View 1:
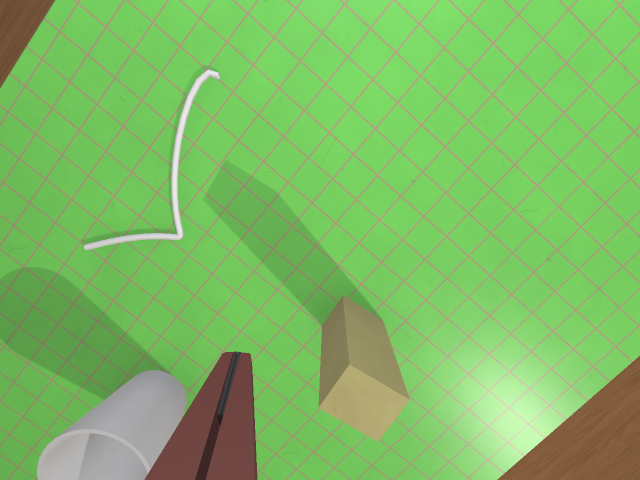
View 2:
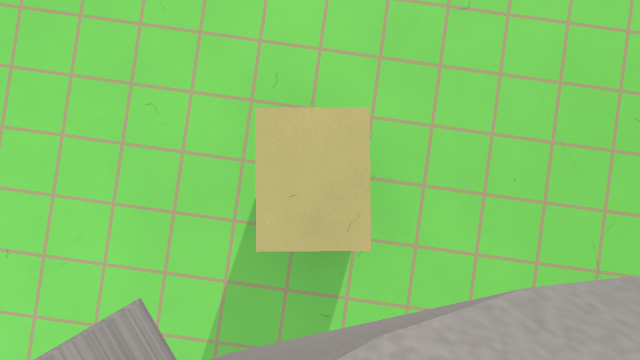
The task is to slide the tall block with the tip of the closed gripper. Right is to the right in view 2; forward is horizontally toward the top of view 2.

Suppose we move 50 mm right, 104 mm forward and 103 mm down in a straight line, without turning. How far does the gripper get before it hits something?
About 118 mm
